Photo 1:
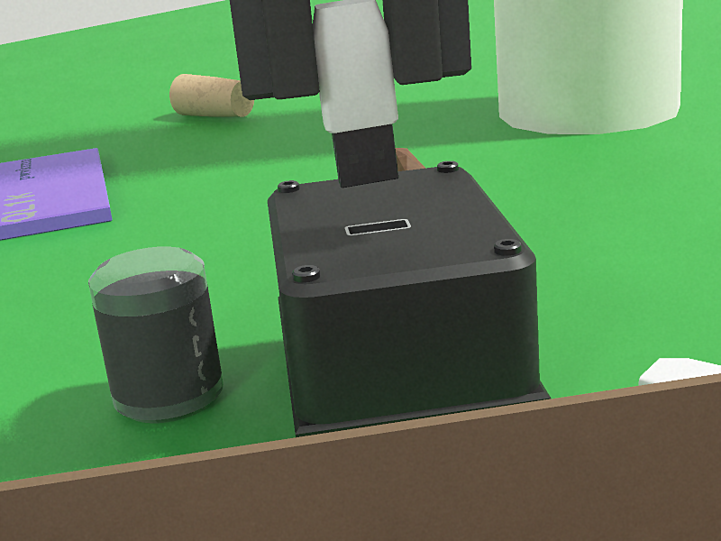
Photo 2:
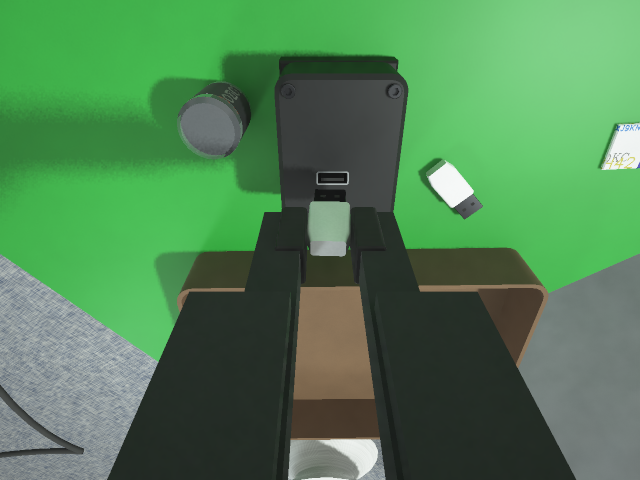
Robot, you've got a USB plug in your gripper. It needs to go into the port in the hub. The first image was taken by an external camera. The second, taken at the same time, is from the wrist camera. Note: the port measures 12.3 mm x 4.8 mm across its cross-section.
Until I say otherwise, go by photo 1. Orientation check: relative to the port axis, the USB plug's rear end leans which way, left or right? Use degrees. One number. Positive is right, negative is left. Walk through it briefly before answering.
Tip at [368, 180]
30 mm back along its center line: [349, 33]
If it were straight, that would be at [354, 31]
The difference has a component of 5.9 px left
At about 5.19 px/mm, that's 5.9 / 5.19 = 1.1 mm
Its rear end leans asin(1.1 / 30) = 2° that way, so its tip points right
So: -2
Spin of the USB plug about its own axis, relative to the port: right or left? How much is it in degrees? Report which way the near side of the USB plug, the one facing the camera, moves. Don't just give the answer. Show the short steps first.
Across its tip, its midline runs from [339, 185] to [397, 175]
Matched to the port, that would run from [339, 185] to [397, 175]
So it's rolled about 0°
So: 0°
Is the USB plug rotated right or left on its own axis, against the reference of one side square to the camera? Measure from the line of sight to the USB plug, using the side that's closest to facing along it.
right
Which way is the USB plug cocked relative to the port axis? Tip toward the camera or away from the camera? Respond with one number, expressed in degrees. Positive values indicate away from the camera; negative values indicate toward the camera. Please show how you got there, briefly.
Tip at [368, 180]
30 mm back along its center line: [349, 33]
If it were straight, that would be at [354, 31]
The difference has a component of 0.9 px toward the camera
At about 0.83 px/mm, that's 0.9 / 0.83 = 1.1 mm
Its rear end leans asin(1.1 / 30) = 2° that way, so its tip points away from the camera
So: 2
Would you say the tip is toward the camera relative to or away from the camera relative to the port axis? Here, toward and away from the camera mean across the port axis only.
toward
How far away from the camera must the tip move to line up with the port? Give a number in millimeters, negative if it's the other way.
2.0
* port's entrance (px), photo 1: [377, 227]
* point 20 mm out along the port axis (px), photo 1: [369, 134]
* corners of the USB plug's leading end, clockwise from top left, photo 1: [338, 181], [395, 172], [399, 179], [340, 188]
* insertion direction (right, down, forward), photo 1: [0.09, 0.92, 0.37]
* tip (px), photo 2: [330, 194]
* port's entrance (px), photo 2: [332, 178]
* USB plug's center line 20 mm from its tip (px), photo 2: [329, 221]
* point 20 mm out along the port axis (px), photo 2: [334, 200]
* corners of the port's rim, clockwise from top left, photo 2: [317, 172], [347, 172], [347, 183], [317, 183]
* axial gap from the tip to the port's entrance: 11.0 mm
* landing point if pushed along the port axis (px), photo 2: [329, 182]
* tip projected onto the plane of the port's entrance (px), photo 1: [373, 230]
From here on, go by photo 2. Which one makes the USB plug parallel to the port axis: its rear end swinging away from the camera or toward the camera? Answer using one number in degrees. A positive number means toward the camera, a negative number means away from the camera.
2
